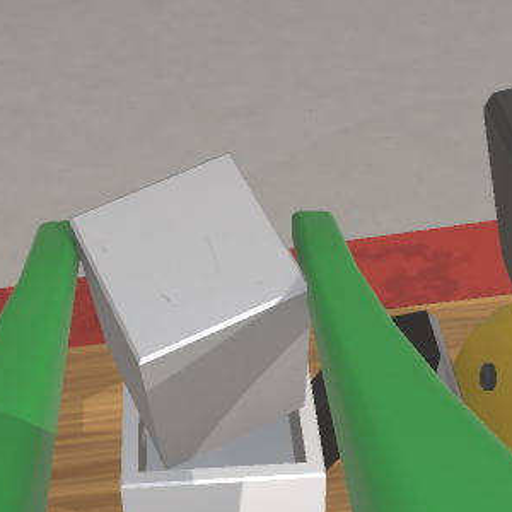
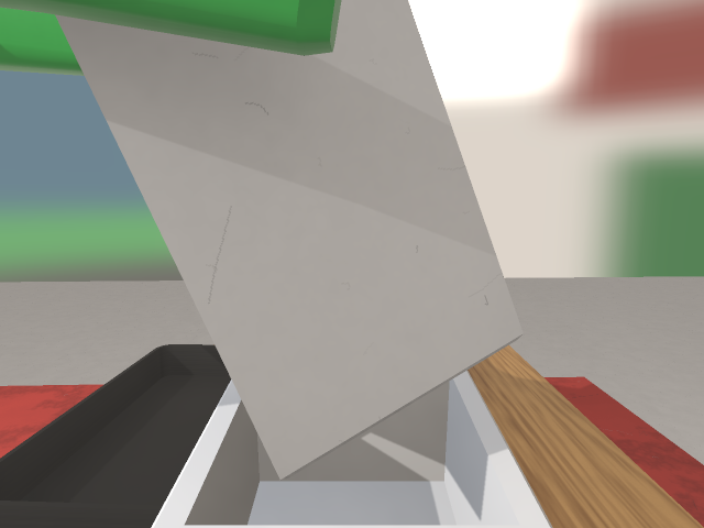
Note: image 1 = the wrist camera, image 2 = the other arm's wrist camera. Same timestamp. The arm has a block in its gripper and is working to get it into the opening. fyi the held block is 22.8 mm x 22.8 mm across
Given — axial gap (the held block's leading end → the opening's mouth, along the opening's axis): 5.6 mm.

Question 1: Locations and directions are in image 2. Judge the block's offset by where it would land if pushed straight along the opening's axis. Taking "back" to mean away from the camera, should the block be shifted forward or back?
forward
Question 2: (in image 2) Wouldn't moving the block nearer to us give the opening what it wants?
Yes
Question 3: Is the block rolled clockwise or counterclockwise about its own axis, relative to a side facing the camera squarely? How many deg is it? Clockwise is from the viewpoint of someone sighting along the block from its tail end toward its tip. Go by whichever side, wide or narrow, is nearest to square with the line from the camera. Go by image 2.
Counterclockwise, 13.3 degrees
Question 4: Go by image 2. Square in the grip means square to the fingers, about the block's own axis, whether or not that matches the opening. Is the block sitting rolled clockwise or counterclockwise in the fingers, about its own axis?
Counterclockwise
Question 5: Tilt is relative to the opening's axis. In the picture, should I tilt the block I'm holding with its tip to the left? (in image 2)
Yes
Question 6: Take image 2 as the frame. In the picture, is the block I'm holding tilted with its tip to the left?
No
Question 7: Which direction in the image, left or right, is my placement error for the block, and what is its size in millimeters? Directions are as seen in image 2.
Right, 1.1 mm
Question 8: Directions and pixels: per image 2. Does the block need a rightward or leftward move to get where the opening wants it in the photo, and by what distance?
Leftward, 1.1 mm
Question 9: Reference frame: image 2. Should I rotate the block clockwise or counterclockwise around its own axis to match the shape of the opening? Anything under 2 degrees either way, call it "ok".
Clockwise
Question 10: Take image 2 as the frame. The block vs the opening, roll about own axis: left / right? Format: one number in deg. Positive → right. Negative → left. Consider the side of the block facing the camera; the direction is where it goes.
21.8
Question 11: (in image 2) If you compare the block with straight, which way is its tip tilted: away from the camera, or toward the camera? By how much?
Toward the camera, 1.8 degrees
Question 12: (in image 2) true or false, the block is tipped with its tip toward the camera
true
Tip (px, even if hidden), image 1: (203, 376)
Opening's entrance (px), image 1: (218, 406)
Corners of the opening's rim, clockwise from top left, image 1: (139, 357), (289, 348), (306, 462), (138, 472)
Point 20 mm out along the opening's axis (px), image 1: (214, 308)
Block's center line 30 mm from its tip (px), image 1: (191, 280)
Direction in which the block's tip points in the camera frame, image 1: [0.05, 0.50, 0.87]
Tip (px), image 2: (362, 367)
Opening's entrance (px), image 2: (351, 428)
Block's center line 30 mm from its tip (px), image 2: (239, 77)
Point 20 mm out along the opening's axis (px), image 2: (351, 230)
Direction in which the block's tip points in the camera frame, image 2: [0.37, 0.91, 0.18]
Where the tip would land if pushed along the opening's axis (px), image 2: (362, 417)
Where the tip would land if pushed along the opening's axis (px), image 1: (205, 402)
